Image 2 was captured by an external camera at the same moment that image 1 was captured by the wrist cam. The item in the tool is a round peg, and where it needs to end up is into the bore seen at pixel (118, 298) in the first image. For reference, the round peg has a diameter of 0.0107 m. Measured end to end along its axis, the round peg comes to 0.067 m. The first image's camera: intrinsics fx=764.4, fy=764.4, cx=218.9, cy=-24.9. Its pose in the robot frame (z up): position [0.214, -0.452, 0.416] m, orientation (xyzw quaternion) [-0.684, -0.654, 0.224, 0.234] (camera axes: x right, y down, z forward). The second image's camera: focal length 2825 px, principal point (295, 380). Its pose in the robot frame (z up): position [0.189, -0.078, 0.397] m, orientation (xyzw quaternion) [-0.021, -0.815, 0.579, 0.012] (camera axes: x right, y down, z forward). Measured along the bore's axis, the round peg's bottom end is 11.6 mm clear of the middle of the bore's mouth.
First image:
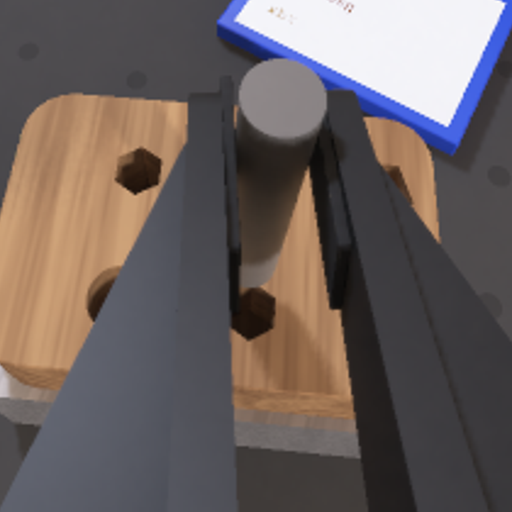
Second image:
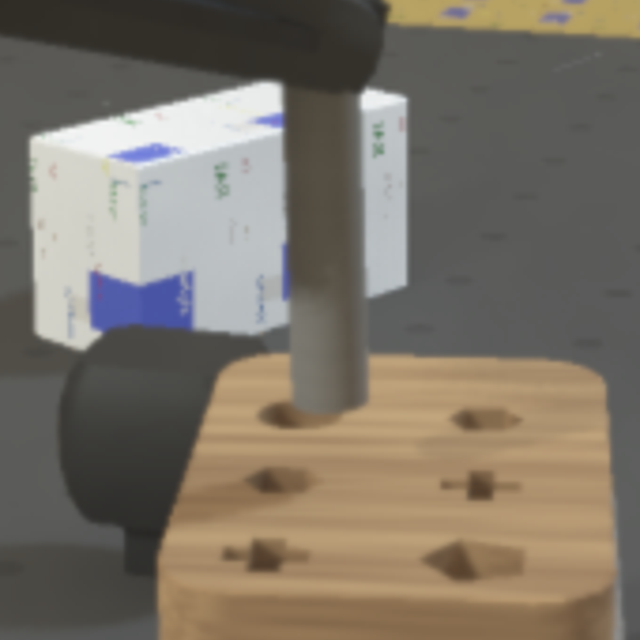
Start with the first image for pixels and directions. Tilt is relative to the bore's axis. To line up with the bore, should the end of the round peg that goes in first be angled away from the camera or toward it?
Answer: toward
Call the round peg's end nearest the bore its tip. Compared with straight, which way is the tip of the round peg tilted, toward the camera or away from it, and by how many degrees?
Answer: Away from the camera, 2°
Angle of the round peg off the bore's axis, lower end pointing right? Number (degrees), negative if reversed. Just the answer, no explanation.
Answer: -1
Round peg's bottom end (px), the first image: (249, 258)
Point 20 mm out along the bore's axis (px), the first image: (106, 267)
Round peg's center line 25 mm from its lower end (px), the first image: (258, 215)
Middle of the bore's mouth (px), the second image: (299, 414)
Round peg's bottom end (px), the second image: (330, 400)
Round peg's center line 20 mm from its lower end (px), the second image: (326, 262)
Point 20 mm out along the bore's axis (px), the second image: (299, 285)
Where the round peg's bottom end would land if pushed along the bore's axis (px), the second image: (330, 478)
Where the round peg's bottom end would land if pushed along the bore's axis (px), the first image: (247, 277)
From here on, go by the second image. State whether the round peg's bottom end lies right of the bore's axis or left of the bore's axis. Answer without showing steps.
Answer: Right
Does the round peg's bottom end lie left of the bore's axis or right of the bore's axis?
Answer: Right
